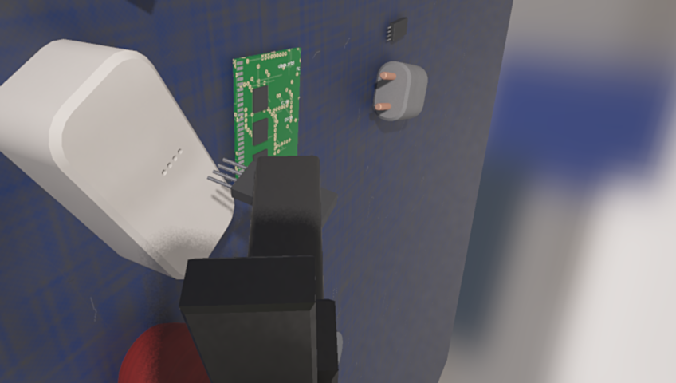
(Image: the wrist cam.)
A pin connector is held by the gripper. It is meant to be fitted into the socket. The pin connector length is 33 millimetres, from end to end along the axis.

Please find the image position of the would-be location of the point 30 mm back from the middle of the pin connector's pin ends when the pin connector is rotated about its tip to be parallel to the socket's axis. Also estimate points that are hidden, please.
(315, 195)
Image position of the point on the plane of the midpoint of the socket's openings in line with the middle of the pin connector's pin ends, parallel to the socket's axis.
(174, 156)
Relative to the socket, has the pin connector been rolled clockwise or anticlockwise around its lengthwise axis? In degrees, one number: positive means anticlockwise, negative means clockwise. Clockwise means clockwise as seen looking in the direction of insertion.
-12
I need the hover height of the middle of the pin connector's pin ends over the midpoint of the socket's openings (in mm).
14.4 mm
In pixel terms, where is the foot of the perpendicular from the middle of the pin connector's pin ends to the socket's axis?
(213, 173)
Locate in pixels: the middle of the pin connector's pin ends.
(216, 168)
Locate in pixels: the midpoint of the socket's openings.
(172, 161)
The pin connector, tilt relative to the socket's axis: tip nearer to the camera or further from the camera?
nearer
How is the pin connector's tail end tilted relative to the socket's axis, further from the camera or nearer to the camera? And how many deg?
further, 12°
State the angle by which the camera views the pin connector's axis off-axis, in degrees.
65°
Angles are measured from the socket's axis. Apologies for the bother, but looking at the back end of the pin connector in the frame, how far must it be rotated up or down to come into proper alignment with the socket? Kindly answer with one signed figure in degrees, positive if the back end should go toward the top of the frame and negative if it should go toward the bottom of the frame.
+6°
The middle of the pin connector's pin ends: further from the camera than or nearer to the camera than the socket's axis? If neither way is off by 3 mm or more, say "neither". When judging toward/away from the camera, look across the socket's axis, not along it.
neither
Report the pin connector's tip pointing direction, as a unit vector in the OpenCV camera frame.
[-0.92, -0.35, 0.19]
